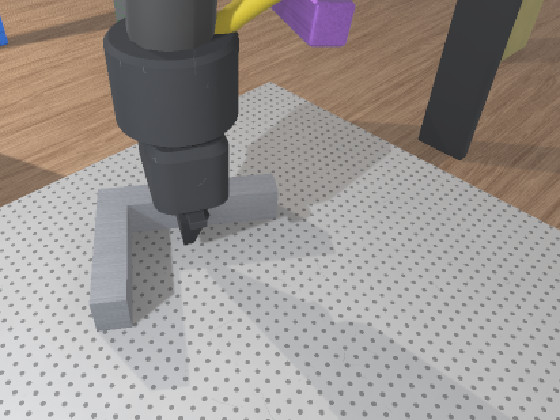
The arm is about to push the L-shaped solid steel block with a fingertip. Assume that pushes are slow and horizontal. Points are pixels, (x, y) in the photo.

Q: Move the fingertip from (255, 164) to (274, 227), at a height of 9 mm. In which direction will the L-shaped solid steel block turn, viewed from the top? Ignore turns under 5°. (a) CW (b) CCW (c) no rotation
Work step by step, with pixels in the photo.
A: In the photo, it goes mostly down.
The center of mass is at (161, 225). Projected to the push's height, it's at (162, 230).
The push's line passes right of the center of mass.
Pushing down, right of the center of mass, turns it clockwise.
Answer: a
